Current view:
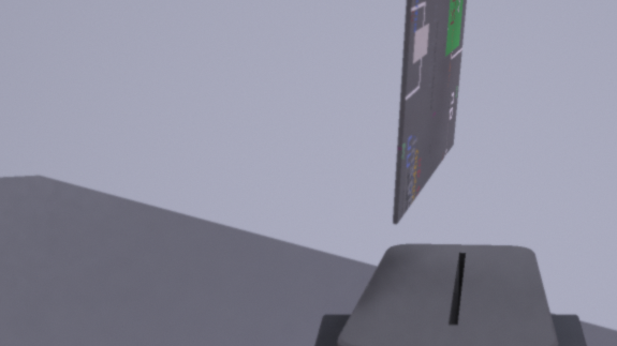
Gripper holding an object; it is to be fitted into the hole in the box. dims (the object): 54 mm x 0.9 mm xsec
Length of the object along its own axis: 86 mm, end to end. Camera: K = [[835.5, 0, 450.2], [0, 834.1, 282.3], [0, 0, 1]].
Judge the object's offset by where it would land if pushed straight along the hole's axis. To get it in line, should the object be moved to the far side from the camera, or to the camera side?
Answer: To the camera side, 11.7 mm.

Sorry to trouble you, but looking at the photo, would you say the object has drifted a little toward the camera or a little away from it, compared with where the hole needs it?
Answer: away

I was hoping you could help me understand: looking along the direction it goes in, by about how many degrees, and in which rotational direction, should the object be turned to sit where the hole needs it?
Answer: 8° counterclockwise

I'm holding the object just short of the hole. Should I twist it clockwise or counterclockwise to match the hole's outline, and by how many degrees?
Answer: Counterclockwise, 8 degrees.

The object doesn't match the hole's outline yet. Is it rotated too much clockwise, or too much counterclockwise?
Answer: It's rotated too much clockwise.

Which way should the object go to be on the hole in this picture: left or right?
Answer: right

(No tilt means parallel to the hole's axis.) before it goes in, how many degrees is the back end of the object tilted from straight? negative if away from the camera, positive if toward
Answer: +11°

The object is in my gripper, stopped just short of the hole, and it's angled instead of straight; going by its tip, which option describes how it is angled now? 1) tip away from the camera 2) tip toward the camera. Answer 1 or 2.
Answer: 1

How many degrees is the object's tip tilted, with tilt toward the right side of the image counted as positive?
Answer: -4°

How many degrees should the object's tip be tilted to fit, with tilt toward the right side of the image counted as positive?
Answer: 4°

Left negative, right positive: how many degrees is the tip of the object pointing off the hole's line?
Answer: -4°
